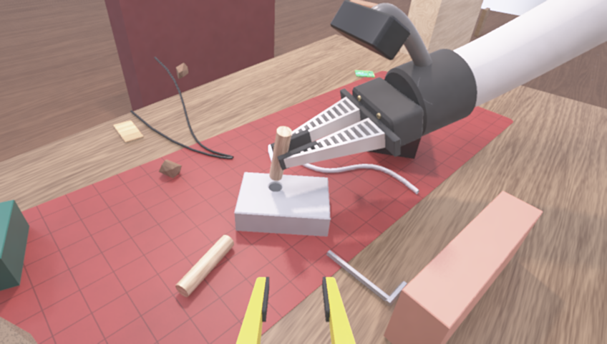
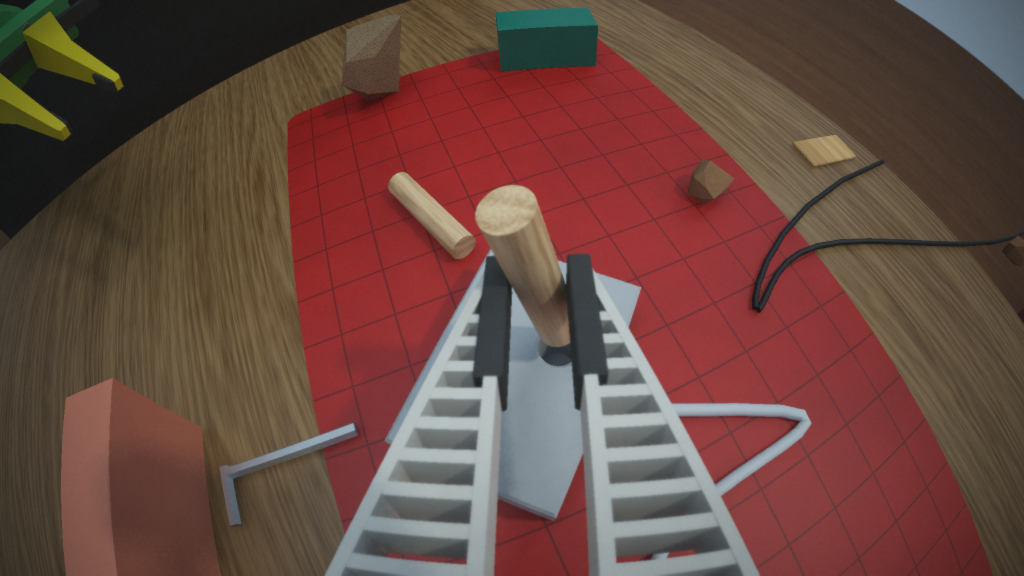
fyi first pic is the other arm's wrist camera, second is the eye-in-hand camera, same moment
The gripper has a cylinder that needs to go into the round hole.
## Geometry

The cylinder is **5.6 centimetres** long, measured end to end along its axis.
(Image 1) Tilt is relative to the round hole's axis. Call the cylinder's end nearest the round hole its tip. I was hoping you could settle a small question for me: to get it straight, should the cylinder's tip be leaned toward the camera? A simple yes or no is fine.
Yes
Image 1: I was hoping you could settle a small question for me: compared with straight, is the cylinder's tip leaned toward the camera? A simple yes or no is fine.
No
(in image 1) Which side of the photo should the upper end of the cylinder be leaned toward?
The left.
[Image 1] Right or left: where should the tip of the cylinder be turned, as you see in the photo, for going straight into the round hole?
right
